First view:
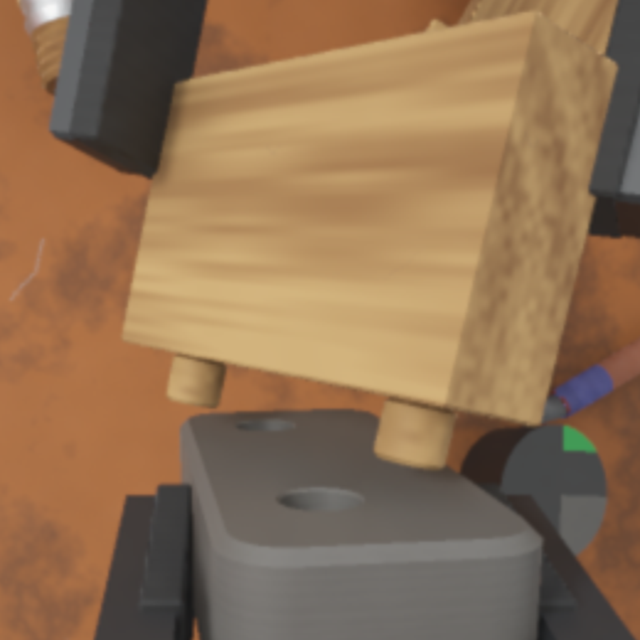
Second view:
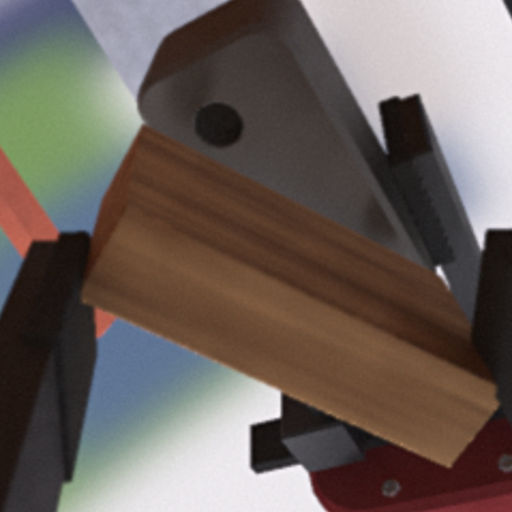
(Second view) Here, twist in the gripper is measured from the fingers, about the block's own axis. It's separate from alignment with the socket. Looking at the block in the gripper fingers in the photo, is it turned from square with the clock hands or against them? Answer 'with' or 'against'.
with
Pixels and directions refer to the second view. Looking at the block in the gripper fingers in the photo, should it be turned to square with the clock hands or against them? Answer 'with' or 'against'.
against
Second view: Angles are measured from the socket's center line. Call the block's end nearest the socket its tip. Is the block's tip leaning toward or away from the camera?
It's leaning away from the camera.
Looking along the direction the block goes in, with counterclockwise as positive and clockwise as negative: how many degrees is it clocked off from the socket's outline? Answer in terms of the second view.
30°
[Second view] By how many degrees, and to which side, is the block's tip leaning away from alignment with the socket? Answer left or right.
8 degrees, left
